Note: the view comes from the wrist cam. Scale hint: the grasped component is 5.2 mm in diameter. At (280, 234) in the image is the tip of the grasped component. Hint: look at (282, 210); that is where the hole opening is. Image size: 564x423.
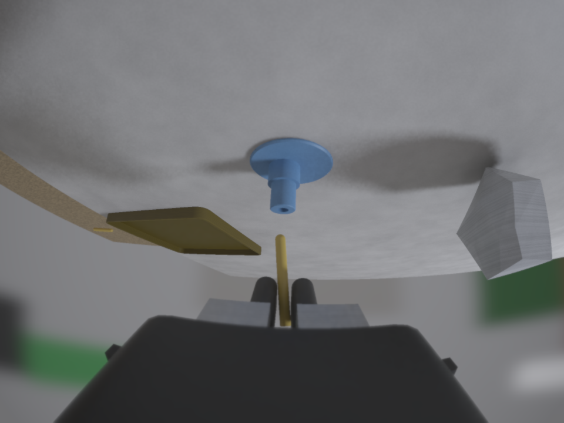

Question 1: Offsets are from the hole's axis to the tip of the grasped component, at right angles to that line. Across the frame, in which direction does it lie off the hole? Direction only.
left
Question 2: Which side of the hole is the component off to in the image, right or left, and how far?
Left, 0.8 mm
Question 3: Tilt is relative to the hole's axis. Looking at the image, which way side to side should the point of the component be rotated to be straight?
Right
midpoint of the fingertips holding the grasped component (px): (284, 294)
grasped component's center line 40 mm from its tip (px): (284, 316)
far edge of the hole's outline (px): (282, 212)
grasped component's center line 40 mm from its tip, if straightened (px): (276, 316)
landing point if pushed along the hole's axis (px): (281, 209)
